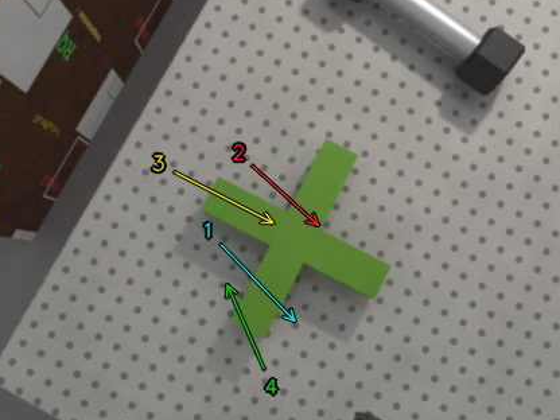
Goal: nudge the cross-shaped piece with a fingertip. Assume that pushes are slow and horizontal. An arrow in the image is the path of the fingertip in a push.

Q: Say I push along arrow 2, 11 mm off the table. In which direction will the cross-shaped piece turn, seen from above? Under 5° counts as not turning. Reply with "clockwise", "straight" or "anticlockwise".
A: clockwise
